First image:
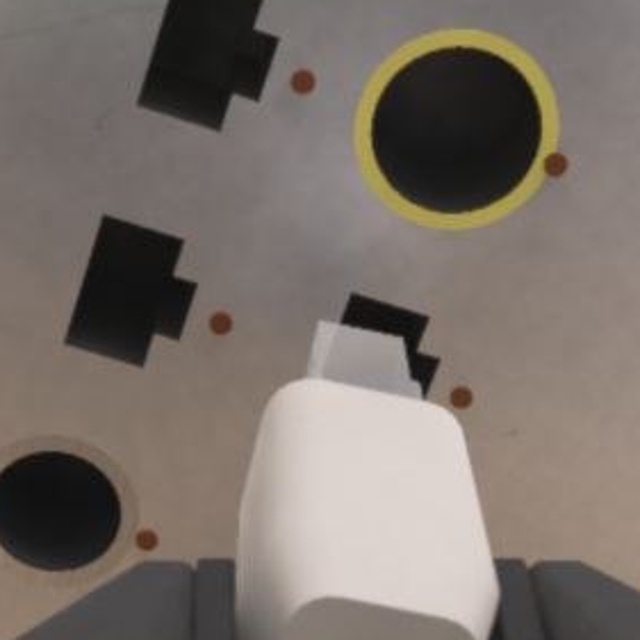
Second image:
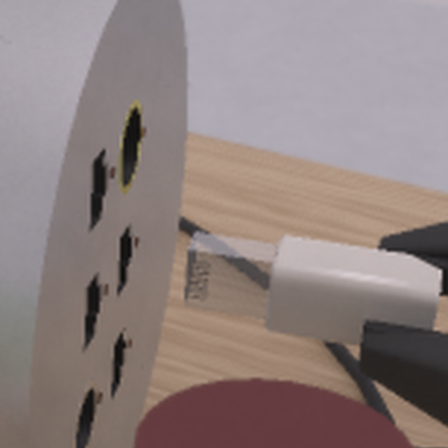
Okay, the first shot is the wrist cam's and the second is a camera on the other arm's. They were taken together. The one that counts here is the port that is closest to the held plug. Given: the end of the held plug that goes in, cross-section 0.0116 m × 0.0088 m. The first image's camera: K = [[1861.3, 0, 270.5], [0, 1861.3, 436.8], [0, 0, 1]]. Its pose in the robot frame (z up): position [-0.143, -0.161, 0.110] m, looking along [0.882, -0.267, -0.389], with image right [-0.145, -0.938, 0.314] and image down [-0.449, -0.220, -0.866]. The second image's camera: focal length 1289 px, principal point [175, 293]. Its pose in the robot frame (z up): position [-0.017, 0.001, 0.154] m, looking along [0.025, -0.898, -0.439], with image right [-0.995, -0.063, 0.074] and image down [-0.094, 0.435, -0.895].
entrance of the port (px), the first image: [366, 367]

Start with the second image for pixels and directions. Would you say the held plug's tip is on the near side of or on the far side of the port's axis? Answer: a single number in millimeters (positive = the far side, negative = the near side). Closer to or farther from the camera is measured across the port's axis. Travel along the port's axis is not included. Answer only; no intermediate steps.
-3.8

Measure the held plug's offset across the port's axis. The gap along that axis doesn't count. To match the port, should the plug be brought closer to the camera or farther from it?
Farther

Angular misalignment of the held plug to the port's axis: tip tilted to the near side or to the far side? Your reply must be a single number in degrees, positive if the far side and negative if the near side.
0
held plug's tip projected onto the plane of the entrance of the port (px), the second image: [119, 258]

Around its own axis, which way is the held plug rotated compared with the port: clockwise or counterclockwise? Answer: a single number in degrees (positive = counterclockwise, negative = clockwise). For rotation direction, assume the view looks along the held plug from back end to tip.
5
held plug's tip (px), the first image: [342, 395]
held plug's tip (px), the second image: [189, 269]
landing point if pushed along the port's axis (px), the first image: [337, 337]
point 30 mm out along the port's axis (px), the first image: [386, 527]
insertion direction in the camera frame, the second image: [-0.97, -0.16, 0.16]
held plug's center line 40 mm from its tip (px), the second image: [417, 305]
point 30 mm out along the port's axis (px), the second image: [287, 286]
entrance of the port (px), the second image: [123, 260]
